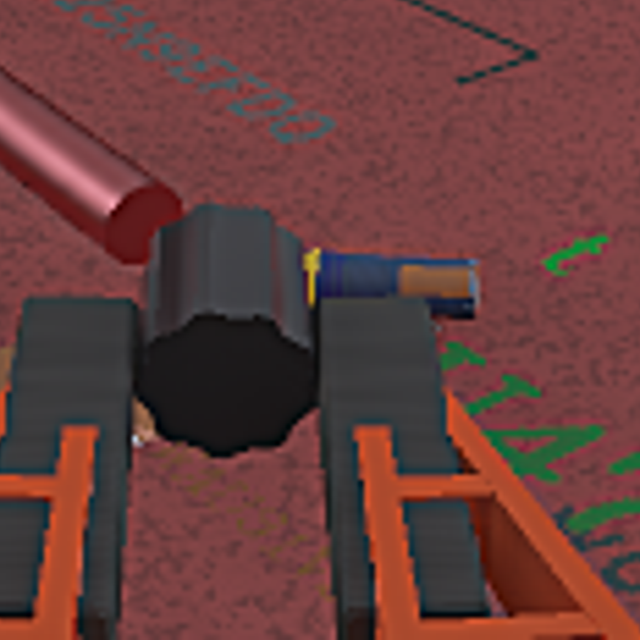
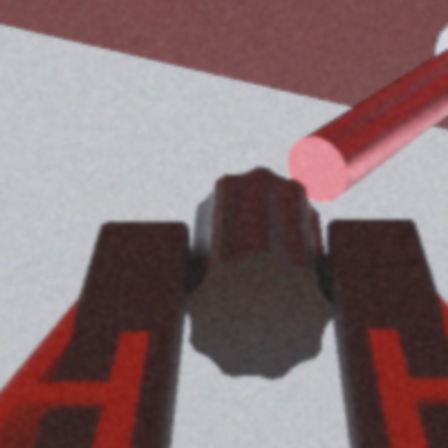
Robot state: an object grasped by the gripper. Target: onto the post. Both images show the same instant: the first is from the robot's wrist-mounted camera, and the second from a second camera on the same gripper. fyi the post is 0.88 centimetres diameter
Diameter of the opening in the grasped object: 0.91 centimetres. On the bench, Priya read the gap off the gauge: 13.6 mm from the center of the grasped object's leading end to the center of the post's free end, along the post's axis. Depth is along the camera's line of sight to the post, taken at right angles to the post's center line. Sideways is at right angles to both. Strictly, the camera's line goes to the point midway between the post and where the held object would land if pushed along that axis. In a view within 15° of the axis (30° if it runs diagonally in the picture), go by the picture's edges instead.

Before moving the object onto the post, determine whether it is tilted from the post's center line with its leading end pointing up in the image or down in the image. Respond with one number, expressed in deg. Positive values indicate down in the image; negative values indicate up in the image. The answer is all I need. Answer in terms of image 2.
-23
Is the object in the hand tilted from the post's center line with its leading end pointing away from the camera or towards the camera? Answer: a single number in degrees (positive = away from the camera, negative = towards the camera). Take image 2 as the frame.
26
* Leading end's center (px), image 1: (226, 270)
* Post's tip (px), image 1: (144, 225)
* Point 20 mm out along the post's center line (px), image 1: (268, 314)
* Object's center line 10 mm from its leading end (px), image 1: (226, 326)
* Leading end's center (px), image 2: (257, 222)
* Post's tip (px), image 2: (317, 169)
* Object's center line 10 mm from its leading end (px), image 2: (257, 267)
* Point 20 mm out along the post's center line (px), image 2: (224, 232)
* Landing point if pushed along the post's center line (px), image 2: (317, 180)
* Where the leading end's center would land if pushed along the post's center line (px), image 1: (144, 211)
